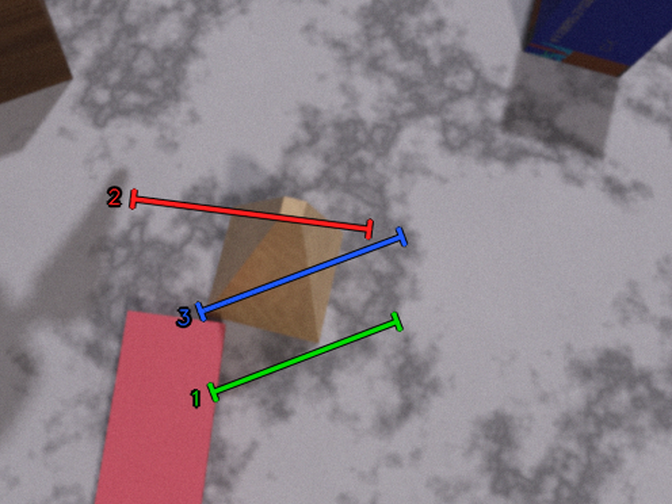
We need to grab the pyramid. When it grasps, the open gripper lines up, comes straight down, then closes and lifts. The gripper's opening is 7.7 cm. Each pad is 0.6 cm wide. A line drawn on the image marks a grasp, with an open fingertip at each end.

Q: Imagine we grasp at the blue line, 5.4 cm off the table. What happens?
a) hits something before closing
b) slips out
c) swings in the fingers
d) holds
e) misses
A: b
